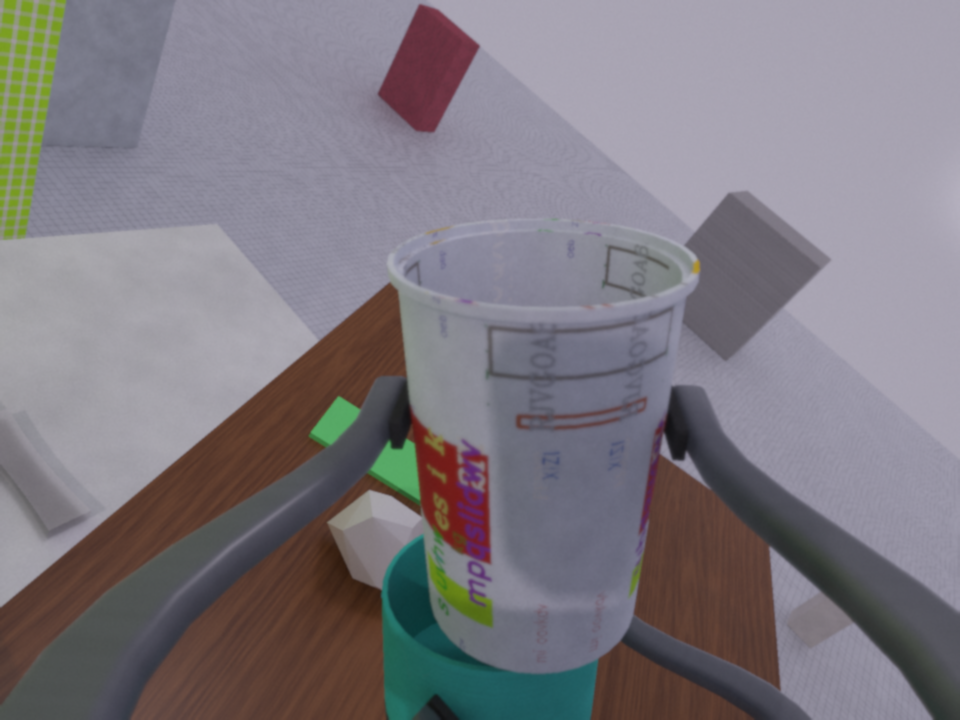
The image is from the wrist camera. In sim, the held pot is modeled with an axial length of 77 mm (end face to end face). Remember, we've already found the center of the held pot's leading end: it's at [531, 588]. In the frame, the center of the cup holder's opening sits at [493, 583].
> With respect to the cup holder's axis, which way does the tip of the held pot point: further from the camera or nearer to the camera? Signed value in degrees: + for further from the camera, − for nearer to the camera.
4
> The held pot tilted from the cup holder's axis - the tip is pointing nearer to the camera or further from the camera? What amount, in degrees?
4 degrees further
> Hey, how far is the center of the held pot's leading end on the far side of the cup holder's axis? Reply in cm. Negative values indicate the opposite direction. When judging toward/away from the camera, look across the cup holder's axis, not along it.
-0.6
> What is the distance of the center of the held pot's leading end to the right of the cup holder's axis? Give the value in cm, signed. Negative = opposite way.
0.9
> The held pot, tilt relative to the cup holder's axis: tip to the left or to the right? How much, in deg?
2 degrees right
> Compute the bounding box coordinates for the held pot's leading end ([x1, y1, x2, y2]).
[430, 524, 633, 672]
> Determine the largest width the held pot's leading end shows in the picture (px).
203
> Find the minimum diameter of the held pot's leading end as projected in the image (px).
149
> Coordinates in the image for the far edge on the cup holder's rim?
[499, 522]
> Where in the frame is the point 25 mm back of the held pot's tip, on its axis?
[533, 497]
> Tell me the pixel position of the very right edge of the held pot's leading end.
[633, 594]
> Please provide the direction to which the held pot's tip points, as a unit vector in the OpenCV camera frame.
[0.01, 0.90, 0.43]
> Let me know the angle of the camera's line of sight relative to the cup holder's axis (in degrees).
50
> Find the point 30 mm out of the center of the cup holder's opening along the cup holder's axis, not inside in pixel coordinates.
[498, 473]
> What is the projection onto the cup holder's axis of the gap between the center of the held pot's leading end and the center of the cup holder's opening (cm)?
0.5
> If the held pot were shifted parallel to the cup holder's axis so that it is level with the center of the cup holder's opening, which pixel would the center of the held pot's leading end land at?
[530, 605]
